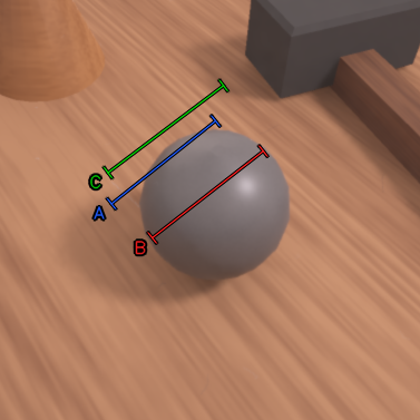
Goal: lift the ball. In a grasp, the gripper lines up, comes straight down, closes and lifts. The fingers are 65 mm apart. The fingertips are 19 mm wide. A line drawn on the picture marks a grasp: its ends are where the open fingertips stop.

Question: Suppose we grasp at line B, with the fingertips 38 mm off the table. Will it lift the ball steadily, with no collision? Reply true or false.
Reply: true
